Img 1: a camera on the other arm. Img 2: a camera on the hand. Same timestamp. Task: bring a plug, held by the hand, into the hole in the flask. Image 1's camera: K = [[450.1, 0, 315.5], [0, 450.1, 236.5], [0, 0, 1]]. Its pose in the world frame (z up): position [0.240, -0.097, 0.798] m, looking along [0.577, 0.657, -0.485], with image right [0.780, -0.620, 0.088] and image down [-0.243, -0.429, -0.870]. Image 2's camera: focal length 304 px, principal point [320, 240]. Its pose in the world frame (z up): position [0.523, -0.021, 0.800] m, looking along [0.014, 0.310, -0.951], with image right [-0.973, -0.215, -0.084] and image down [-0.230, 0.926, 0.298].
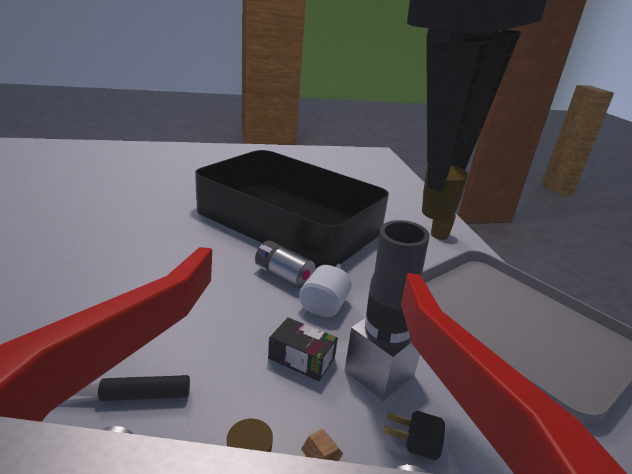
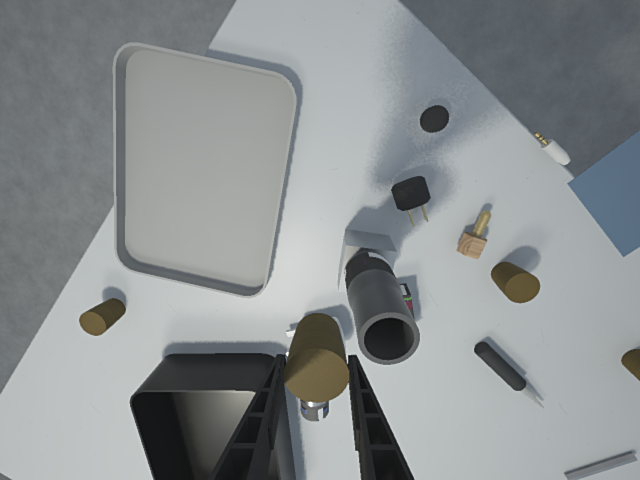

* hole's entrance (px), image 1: [404, 232]
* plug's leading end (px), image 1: [437, 212]
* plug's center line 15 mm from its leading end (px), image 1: [441, 195]
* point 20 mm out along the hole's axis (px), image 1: [408, 207]
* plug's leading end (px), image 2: [317, 332]
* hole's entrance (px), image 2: [388, 339]
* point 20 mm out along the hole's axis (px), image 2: [397, 364]
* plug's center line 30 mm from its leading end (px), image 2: [316, 370]
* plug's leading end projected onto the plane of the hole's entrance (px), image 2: [317, 330]
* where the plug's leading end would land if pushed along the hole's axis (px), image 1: [437, 214]
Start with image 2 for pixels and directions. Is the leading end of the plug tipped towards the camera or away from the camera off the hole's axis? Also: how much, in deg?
away, 1°
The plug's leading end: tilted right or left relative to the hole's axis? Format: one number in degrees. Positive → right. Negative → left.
0
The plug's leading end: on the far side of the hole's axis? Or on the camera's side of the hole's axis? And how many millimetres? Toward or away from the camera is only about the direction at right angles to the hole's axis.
camera's side, 12.1 mm
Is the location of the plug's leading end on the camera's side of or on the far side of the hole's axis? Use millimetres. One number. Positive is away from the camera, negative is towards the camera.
-12.1
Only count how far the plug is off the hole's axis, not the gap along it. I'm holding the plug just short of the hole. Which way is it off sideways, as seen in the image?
Left.
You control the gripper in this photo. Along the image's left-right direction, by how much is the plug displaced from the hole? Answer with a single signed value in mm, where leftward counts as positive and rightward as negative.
+38.7 mm
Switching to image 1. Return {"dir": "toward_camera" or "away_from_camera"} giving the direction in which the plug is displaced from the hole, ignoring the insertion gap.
{"dir": "away_from_camera"}
